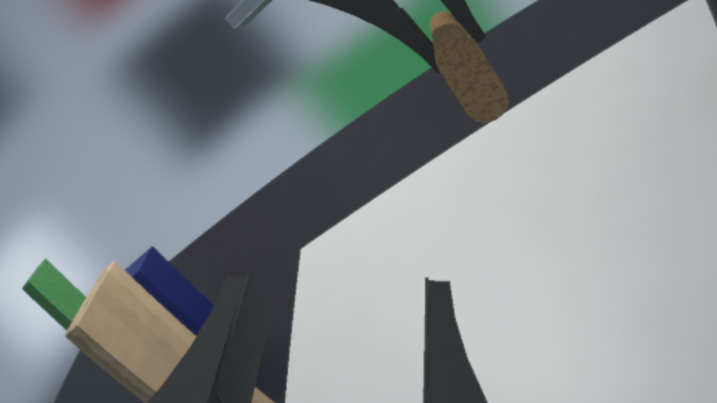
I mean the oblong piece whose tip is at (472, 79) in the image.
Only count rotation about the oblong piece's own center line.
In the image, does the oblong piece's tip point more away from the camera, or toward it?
Toward

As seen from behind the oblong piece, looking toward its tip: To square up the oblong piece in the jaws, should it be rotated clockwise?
Yes

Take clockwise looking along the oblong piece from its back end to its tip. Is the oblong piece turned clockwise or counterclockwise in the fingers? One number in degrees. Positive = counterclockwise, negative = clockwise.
6
